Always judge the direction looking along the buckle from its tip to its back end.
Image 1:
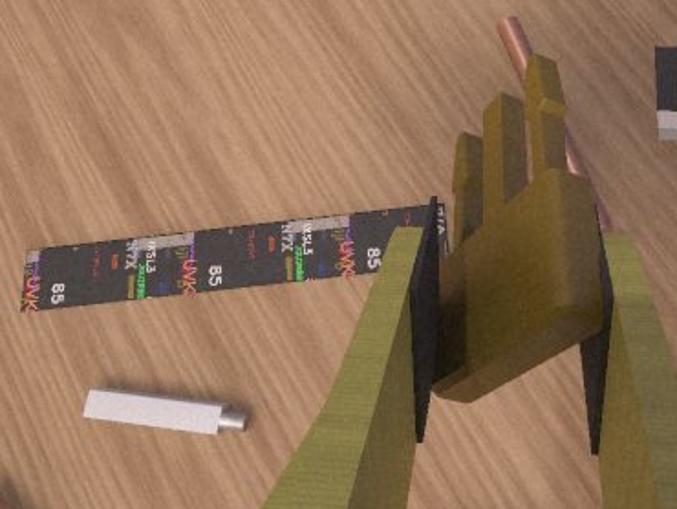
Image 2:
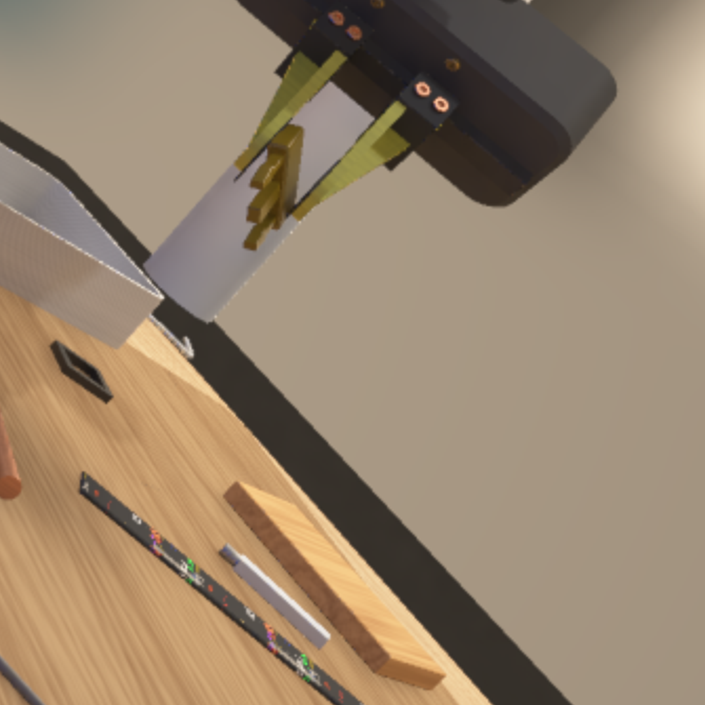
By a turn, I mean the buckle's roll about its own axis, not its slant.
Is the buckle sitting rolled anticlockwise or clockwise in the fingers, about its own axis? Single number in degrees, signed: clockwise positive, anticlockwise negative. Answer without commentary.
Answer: -32
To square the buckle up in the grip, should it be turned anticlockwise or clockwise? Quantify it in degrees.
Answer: Clockwise, 32°
